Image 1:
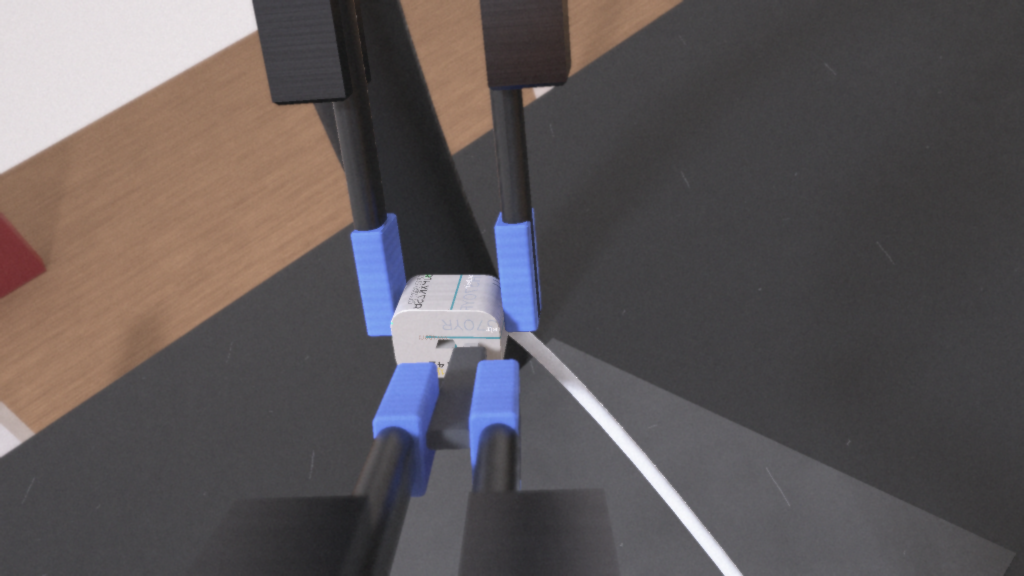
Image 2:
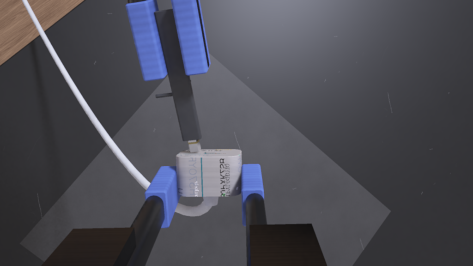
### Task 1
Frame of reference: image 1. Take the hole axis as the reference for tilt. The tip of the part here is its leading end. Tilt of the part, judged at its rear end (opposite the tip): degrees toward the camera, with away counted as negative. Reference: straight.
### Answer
21°
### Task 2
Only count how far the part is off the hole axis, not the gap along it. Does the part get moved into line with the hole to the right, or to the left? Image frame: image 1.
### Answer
left
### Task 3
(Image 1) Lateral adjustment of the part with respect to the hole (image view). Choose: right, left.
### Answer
Left
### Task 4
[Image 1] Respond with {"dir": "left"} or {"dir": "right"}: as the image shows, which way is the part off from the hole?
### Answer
{"dir": "right"}
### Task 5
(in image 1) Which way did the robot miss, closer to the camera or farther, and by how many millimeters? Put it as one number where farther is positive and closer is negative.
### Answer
-1.7 mm
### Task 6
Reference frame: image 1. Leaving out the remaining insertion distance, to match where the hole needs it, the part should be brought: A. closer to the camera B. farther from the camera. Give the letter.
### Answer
B
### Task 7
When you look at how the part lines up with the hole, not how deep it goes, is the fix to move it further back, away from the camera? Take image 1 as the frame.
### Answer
Yes
